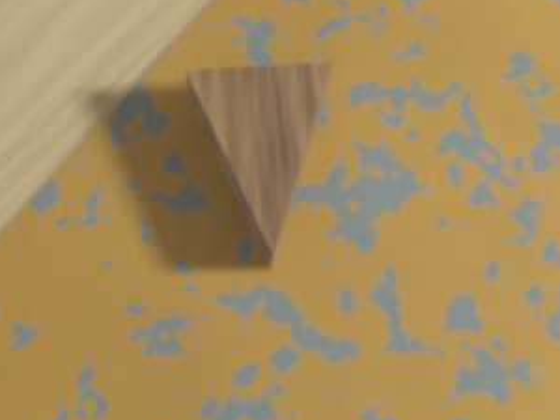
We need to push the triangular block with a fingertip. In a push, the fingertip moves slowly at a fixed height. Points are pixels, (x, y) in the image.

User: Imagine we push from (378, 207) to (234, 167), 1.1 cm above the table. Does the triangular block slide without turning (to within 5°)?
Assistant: No
